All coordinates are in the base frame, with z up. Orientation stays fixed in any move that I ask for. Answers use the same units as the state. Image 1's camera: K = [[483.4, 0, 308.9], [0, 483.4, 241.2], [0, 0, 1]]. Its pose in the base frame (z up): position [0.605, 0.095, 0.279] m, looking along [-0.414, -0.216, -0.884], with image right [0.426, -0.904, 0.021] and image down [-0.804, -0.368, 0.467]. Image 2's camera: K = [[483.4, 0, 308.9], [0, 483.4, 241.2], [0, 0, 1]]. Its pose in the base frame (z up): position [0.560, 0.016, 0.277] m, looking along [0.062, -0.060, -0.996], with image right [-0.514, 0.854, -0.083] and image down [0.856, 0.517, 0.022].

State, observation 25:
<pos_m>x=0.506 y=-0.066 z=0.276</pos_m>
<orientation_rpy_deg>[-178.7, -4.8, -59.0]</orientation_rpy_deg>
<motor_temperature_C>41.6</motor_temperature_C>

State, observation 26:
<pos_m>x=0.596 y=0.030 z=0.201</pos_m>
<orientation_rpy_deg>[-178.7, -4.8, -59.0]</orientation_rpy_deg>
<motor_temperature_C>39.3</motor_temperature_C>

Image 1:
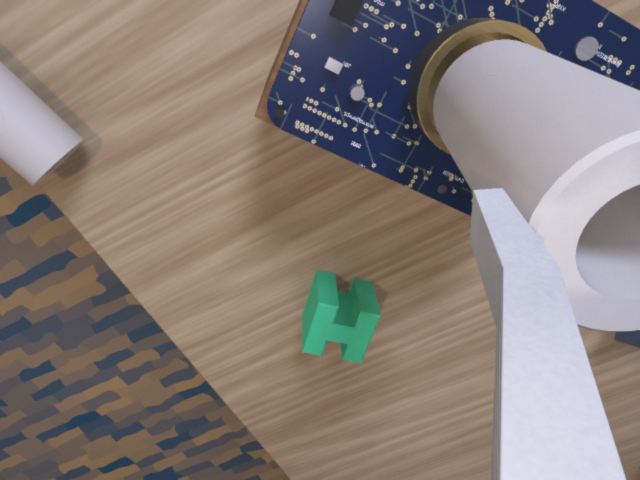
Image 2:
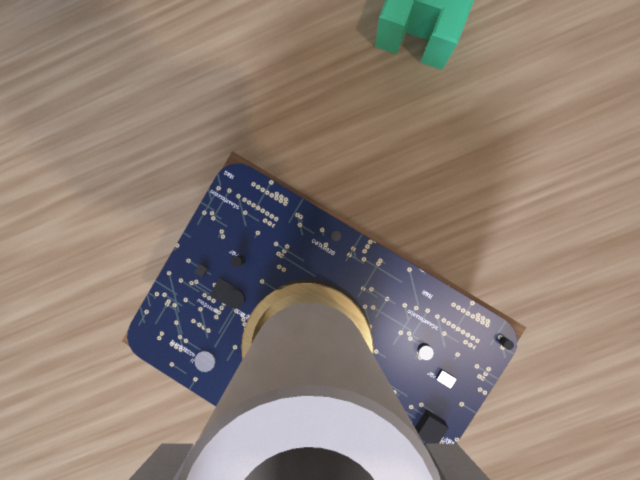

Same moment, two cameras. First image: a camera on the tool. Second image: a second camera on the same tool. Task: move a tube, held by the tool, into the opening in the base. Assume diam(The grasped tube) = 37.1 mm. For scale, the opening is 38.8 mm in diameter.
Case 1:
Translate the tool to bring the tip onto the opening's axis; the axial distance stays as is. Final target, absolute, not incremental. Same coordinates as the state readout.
x=0.597 y=0.028 z=0.201
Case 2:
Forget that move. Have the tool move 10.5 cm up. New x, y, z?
x=0.596 y=0.030 z=0.306
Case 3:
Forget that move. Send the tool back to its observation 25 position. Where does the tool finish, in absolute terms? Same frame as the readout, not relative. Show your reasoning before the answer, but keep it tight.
Now at x=0.596 y=0.030 z=0.201
Move by x=-0.090 y=-0.096 z=0.075
x: 0.596 - 0.090 = 0.506
y: 0.030 - 0.096 = -0.066
z: 0.201 + 0.075 = 0.276
=> x=0.506 y=-0.066 z=0.276
